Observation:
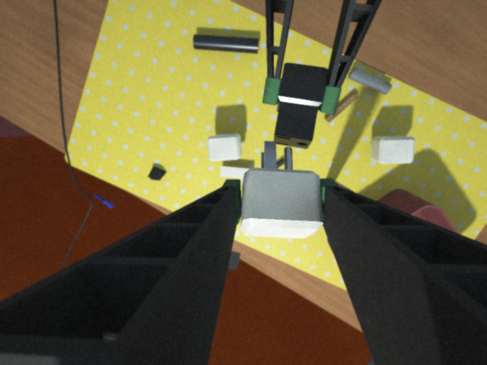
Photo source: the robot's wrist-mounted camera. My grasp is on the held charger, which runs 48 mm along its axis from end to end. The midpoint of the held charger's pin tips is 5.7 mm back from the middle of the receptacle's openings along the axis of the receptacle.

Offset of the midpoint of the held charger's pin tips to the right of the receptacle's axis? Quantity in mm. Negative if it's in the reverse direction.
-7.3
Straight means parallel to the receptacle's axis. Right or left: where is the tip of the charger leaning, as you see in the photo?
left
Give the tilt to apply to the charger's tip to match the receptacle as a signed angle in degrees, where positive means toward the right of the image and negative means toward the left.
+10°
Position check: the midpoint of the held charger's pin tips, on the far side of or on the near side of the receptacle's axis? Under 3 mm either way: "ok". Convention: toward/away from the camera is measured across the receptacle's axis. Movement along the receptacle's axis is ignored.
Near side
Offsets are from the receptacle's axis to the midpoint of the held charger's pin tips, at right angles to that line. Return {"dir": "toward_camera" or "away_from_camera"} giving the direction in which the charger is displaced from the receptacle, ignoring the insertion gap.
{"dir": "toward_camera"}
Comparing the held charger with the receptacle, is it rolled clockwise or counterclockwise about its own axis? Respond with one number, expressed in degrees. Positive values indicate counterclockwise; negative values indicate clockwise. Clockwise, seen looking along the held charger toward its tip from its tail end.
-7
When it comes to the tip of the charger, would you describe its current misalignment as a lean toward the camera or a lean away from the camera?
Away
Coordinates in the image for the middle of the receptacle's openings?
(291, 142)
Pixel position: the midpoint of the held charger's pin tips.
(277, 147)
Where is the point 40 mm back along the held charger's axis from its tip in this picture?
(278, 217)
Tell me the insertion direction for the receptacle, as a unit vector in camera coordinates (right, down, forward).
[0.19, -0.98, 0.11]
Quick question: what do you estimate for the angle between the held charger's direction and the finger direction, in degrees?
53°
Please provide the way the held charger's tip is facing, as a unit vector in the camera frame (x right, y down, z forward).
[0.03, -0.93, 0.37]
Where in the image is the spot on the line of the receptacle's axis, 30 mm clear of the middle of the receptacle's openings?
(282, 193)
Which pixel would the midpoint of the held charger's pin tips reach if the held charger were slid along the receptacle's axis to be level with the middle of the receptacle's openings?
(279, 137)
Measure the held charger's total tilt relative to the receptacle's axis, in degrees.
18°
